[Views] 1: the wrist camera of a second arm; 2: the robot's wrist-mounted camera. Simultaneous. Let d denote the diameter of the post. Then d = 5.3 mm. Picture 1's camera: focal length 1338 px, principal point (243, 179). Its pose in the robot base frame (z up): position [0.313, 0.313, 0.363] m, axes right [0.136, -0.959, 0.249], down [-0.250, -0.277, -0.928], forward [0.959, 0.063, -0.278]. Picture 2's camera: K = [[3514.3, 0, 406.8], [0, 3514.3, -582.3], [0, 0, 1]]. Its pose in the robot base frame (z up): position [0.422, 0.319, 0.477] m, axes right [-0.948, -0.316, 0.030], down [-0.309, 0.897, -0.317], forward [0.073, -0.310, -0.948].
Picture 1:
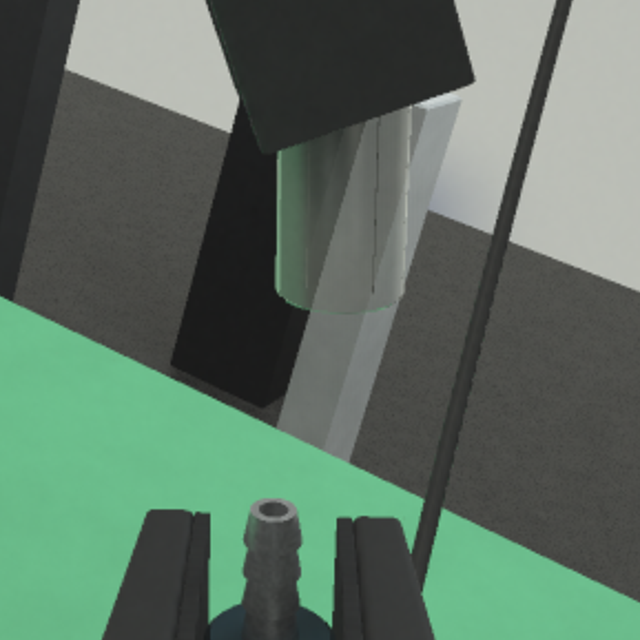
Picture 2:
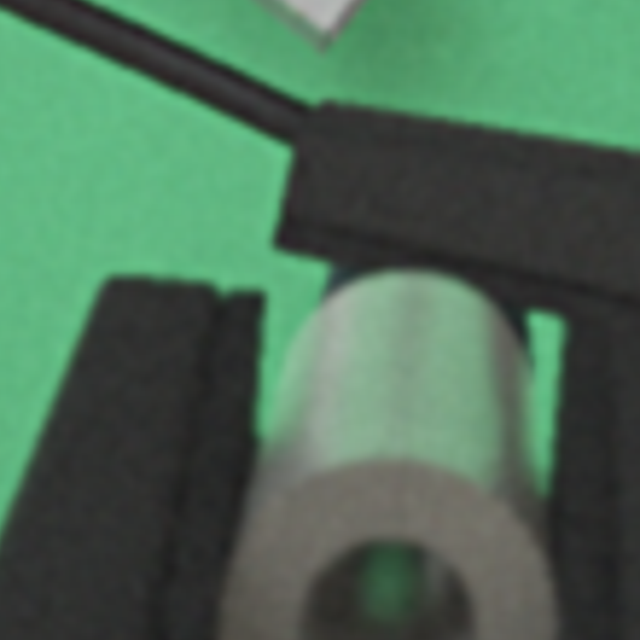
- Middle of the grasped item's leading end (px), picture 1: (339, 291)
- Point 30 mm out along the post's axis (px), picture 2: (398, 581)

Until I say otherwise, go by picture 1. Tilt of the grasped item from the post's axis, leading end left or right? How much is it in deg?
Right, 1 deg
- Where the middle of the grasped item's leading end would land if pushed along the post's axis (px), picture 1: (330, 505)
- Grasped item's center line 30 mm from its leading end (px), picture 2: (391, 581)

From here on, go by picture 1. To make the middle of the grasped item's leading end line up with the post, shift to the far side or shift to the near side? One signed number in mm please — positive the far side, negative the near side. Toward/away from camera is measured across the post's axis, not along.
-1.1
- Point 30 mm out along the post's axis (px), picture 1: (283, 181)
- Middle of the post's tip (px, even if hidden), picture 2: (412, 433)
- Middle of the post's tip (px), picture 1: (273, 509)
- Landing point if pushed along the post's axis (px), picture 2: (415, 323)
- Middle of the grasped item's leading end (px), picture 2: (407, 401)
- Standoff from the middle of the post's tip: 20.2 mm

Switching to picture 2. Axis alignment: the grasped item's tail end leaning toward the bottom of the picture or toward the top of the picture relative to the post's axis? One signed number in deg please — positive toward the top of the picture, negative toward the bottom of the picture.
-1
